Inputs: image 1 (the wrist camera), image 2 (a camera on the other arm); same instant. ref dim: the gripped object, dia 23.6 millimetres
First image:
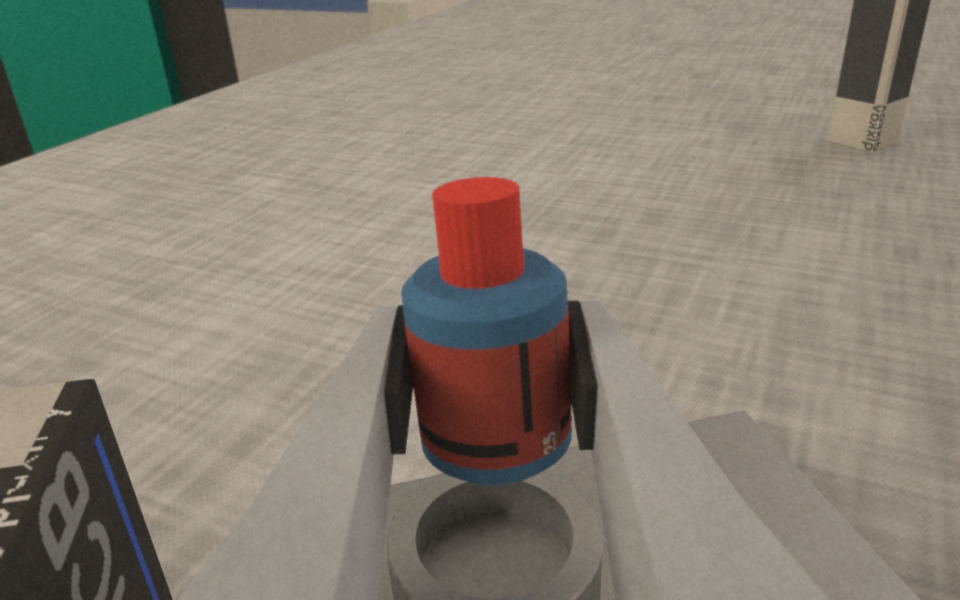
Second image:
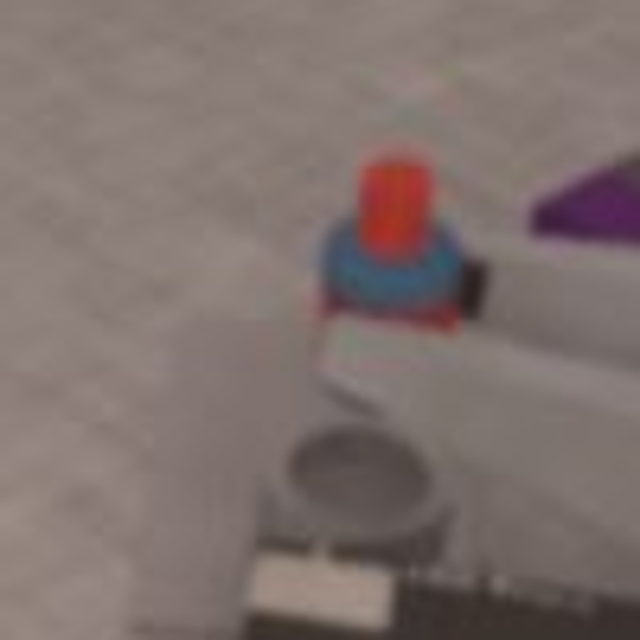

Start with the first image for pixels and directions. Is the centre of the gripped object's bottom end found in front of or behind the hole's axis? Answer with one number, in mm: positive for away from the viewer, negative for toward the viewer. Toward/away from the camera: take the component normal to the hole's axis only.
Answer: -1

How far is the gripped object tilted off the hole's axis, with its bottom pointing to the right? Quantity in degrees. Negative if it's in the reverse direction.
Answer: +2

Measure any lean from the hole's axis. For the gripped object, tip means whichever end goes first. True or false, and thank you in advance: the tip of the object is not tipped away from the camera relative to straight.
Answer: True

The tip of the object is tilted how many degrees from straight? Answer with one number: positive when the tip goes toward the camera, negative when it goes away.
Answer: +4°

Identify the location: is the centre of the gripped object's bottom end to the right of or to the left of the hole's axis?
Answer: right

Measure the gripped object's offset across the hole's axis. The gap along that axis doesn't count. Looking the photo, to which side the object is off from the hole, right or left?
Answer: Right
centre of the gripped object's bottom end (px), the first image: [497, 444]
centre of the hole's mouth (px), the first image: [494, 532]
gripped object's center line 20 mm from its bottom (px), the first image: [487, 333]
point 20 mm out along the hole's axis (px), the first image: [489, 442]
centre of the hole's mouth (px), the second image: [360, 471]
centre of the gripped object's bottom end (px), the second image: [382, 381]
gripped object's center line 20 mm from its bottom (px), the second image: [389, 288]
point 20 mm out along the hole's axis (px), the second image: [374, 386]
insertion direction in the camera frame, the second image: [-0.08, 0.72, 0.69]
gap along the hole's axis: 21 mm
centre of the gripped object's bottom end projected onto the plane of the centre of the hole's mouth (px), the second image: [368, 469]
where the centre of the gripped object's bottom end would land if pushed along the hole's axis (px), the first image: [500, 538]
